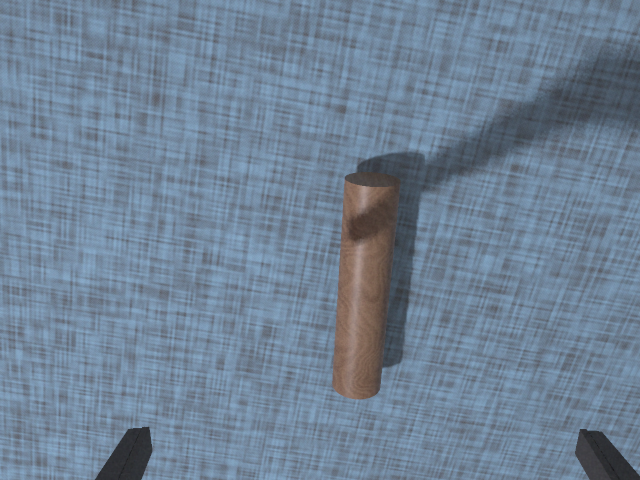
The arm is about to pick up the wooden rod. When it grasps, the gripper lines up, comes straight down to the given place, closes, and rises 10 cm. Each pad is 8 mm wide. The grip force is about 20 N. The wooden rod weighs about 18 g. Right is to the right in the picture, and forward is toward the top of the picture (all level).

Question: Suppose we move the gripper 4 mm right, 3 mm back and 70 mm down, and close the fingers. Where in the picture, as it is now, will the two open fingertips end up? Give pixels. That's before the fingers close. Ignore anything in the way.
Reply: (215, 314) and (506, 315)

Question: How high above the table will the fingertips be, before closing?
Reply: 24 mm

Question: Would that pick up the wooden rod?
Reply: No
